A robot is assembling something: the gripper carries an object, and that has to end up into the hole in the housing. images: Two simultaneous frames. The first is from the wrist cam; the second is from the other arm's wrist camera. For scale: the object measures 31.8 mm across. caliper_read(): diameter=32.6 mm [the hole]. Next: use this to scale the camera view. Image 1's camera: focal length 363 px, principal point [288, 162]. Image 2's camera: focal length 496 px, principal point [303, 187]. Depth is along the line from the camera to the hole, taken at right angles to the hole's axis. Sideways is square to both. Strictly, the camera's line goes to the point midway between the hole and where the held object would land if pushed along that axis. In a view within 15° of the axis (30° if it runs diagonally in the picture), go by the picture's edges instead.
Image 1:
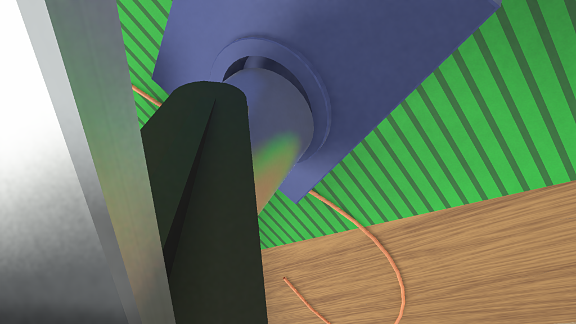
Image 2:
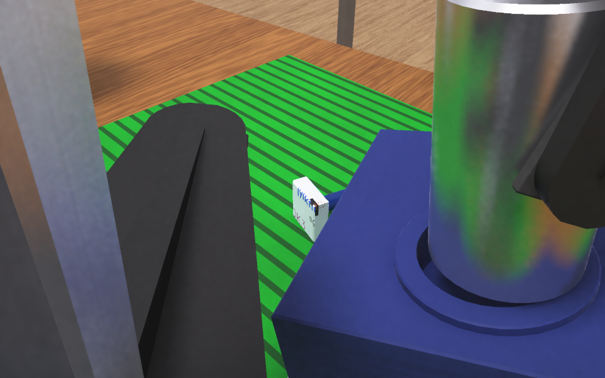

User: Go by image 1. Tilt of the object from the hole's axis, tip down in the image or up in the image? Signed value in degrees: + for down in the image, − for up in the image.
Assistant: -3

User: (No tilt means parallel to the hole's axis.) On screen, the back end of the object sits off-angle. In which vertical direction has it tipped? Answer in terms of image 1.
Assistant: Down

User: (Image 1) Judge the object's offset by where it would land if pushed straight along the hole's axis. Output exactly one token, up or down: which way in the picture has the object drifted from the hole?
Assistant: down
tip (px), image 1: [265, 117]
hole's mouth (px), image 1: [264, 107]
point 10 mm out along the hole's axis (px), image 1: [246, 122]
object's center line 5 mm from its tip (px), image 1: [257, 125]
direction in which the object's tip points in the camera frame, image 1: [0.43, -0.57, 0.70]
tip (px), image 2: [503, 246]
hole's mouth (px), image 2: [491, 251]
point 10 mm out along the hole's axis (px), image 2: [493, 216]
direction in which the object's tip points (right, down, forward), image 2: [0.12, 0.81, 0.57]
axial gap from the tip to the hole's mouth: 2.4 mm
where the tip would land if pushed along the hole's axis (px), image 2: [502, 255]
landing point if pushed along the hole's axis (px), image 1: [269, 114]

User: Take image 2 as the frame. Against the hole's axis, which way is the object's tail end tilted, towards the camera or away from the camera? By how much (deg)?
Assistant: towards, 1 deg
